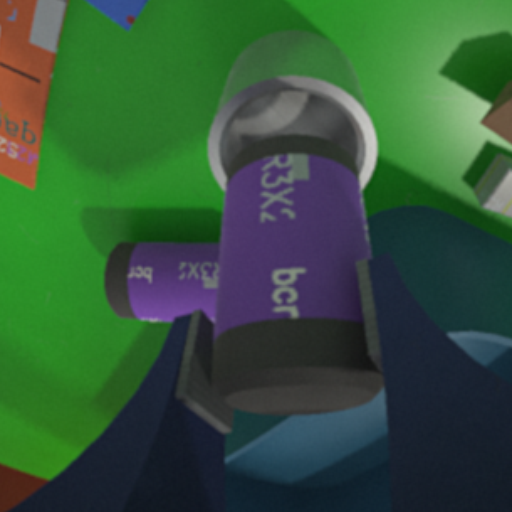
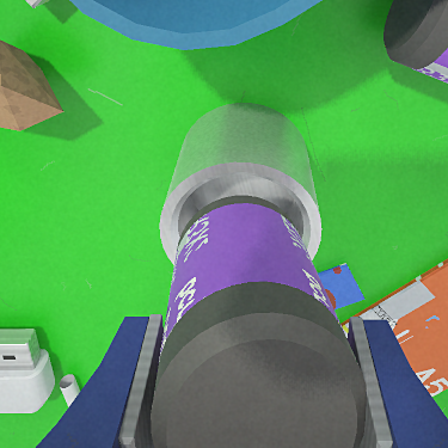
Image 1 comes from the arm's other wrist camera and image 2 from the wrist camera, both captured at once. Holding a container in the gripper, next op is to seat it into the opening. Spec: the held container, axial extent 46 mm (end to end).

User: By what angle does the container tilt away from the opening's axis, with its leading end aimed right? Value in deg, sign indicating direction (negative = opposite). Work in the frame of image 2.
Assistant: -5

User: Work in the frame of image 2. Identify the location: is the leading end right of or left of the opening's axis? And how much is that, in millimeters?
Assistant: 0.0 mm

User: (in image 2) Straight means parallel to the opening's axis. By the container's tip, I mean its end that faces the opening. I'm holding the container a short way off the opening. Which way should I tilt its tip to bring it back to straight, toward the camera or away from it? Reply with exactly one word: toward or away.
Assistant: toward
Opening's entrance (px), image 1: x=292, y=155
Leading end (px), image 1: x=292, y=172
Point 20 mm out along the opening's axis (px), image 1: x=291, y=213
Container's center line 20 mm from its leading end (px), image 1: x=295, y=258
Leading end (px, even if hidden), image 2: x=239, y=252
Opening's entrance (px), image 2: x=240, y=232
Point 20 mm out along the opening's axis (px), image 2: x=236, y=302
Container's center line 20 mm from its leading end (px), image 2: x=246, y=304
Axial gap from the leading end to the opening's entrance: 6.6 mm
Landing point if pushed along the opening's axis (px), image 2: x=240, y=232
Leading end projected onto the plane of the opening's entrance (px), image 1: x=292, y=155
